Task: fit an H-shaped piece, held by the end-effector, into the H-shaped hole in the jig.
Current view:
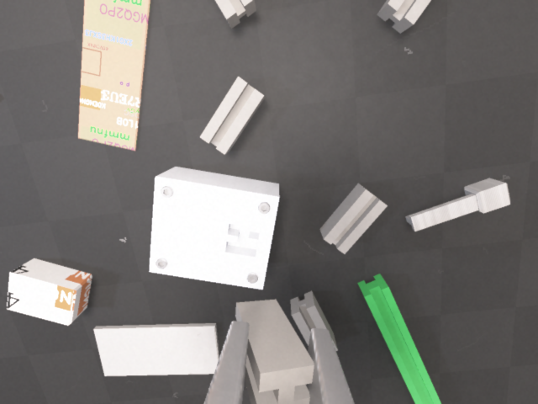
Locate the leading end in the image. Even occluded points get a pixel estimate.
[255, 319]
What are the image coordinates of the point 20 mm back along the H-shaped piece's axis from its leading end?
[273, 362]
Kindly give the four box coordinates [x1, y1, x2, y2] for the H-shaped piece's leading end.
[234, 299, 275, 339]
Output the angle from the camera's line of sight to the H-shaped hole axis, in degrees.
24
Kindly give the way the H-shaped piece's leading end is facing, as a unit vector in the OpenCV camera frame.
[-0.28, -0.17, 0.94]
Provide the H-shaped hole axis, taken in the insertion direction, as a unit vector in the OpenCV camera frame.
[0.02, -0.26, 0.96]
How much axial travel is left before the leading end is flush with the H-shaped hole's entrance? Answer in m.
0.037 m
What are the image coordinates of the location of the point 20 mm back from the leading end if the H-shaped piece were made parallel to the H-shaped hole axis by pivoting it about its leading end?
[249, 371]
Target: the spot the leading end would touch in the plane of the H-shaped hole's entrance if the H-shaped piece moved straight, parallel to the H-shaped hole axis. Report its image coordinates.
[261, 264]
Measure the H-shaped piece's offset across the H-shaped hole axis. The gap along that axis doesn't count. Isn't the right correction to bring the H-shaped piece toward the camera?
Yes
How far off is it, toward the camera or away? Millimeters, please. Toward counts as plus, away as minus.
-10 mm
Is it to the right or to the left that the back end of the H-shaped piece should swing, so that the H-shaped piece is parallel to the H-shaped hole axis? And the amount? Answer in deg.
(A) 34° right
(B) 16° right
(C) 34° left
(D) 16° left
D
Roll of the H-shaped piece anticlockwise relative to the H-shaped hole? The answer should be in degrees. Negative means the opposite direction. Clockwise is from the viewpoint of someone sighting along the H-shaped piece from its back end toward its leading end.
5
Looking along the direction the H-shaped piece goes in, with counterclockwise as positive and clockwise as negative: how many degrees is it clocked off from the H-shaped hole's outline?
5°
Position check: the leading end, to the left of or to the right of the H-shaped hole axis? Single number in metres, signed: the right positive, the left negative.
0.010
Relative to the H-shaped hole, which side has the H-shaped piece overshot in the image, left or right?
Right
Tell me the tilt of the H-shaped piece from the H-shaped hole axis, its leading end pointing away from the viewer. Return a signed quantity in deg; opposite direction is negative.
8
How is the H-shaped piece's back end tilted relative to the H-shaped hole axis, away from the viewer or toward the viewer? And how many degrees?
8° toward
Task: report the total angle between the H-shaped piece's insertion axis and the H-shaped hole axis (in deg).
18
